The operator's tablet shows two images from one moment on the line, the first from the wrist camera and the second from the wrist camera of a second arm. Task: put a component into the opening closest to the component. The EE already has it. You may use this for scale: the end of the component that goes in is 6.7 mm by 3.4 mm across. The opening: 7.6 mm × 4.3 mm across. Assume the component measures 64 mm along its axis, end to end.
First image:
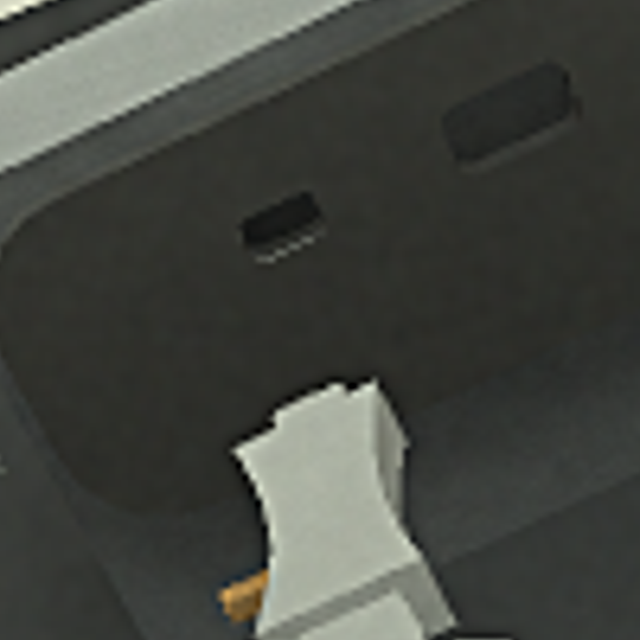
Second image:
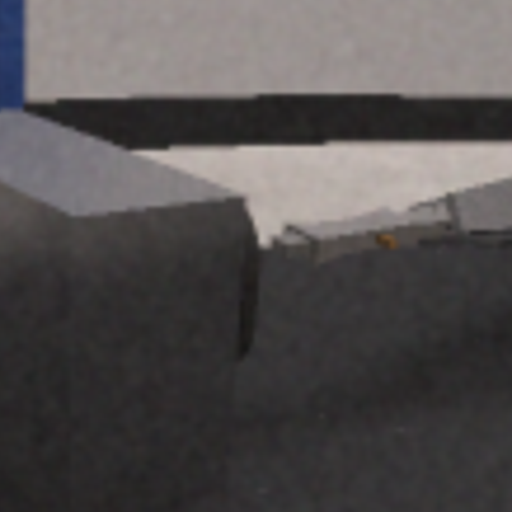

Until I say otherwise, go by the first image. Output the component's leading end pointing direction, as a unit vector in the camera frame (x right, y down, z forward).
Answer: [0.03, -0.31, 0.95]
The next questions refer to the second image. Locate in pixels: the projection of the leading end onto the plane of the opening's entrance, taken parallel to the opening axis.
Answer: (178, 261)
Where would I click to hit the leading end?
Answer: (277, 247)
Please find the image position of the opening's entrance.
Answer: (172, 227)
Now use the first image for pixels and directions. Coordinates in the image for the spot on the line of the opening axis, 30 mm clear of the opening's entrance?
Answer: (317, 353)
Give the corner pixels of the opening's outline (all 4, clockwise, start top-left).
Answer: (237, 225), (309, 190), (329, 229), (256, 263)
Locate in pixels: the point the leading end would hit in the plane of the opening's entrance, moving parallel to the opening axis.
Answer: (285, 298)
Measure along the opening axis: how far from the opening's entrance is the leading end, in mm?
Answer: 26 mm
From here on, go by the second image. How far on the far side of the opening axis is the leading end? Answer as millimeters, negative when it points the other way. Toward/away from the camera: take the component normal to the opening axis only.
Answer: 0
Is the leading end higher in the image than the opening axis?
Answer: no
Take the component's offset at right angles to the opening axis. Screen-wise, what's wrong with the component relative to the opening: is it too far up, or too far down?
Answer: It's too far down on the screen.
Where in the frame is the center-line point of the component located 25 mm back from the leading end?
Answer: (363, 232)
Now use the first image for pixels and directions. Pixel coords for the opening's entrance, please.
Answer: (283, 227)
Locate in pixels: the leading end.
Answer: (314, 413)
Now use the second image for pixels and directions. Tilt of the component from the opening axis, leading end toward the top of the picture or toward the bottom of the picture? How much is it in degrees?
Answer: down, 1°
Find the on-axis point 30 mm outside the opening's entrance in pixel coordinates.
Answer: (285, 212)
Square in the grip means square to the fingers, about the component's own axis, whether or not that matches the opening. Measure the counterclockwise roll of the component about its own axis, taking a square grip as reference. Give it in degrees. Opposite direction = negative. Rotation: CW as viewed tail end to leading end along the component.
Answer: 28
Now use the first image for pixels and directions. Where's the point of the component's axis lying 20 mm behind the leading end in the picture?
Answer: (335, 519)
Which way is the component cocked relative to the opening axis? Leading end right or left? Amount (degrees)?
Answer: right, 1°
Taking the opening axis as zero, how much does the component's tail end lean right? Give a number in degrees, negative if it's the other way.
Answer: -1
